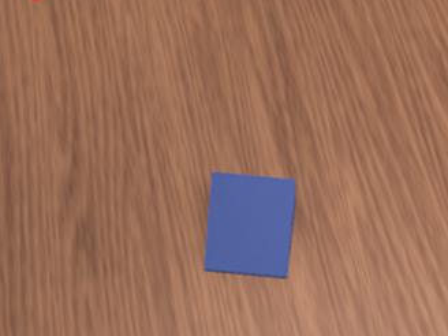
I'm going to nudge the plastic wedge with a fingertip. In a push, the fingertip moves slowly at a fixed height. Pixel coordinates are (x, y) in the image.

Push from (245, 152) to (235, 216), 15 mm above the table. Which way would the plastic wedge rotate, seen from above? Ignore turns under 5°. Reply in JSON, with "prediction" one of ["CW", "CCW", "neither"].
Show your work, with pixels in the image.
In the image, it goes mostly down.
The center of mass is at (251, 218).
The push's line passes left of the center of mass.
Pushing down, left of the center of mass, turns it counterclockwise.
Answer: {"prediction": "CCW"}
